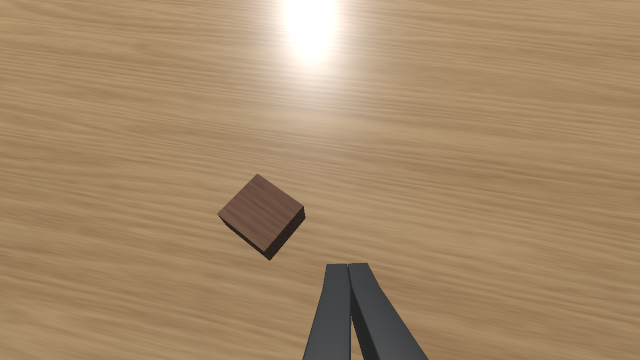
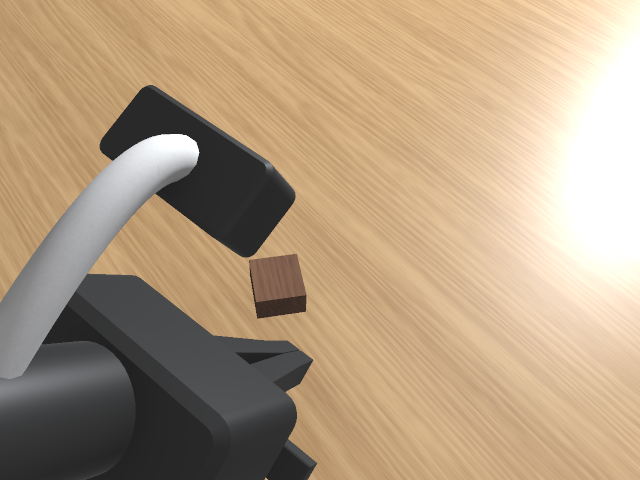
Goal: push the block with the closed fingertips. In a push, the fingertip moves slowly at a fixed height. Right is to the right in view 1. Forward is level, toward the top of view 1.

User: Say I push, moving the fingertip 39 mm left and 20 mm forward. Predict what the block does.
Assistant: It slides, and turns clockwise by about 40° (seen from above).

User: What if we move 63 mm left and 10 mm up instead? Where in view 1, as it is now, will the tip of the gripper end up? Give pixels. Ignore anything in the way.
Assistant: [194, 273]

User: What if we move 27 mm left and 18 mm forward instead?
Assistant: [288, 238]

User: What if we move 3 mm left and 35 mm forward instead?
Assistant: [337, 206]

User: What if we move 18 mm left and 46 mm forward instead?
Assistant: [308, 186]

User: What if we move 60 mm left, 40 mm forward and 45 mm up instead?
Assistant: [189, 142]

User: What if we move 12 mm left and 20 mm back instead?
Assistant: [319, 330]

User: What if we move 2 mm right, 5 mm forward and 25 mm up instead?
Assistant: [356, 250]
